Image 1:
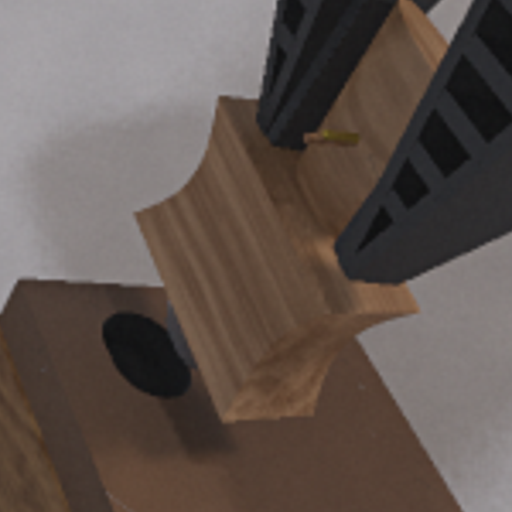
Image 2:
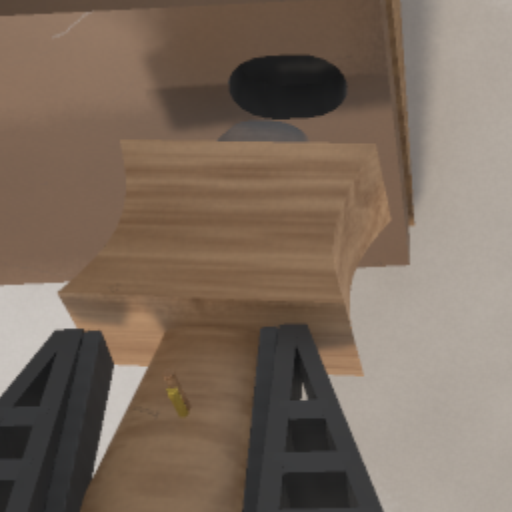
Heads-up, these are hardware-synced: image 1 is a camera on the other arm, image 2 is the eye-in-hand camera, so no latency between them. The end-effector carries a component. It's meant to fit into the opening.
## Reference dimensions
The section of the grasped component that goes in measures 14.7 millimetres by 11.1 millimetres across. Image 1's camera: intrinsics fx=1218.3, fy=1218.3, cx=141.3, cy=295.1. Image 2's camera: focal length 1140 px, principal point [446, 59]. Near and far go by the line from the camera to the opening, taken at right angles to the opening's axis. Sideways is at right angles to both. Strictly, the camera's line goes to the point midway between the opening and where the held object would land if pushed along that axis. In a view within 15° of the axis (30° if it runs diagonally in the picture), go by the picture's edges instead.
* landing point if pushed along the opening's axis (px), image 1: [176, 369]
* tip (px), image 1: [196, 339]
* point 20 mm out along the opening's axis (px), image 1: [209, 257]
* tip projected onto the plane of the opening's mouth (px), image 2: [272, 108]
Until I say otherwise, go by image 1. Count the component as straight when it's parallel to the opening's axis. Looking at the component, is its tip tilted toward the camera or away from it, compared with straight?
away
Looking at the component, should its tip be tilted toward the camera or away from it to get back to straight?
toward
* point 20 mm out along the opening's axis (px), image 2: [277, 199]
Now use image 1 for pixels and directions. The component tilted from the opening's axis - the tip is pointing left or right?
left
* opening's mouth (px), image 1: [146, 354]
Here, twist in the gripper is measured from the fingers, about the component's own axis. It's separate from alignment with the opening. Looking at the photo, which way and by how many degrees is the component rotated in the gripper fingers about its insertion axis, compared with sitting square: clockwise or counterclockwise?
counterclockwise, 5.6°
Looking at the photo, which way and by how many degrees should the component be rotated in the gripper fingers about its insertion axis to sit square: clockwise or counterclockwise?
clockwise, 5.6°
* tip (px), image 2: [269, 142]
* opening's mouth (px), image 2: [288, 87]
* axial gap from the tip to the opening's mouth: 0.0065 m
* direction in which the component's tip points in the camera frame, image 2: [0.10, -0.70, 0.71]
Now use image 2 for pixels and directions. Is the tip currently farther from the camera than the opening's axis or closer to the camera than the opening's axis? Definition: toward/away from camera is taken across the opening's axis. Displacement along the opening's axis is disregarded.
farther
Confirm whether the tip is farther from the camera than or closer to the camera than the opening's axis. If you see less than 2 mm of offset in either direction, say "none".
farther
